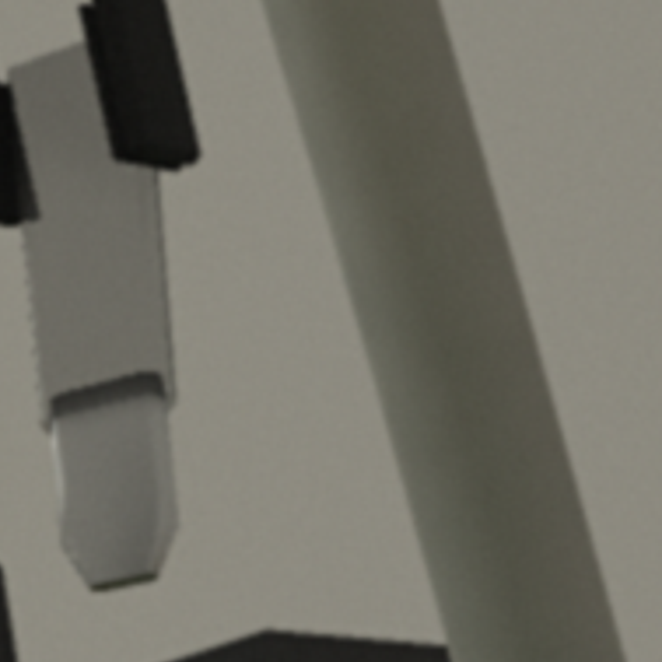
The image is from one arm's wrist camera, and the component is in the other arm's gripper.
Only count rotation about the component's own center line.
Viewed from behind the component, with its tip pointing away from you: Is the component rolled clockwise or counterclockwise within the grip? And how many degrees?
Counterclockwise, 9 degrees

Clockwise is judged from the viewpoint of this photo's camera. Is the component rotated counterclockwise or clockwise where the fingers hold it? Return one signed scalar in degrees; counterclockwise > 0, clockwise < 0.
-9
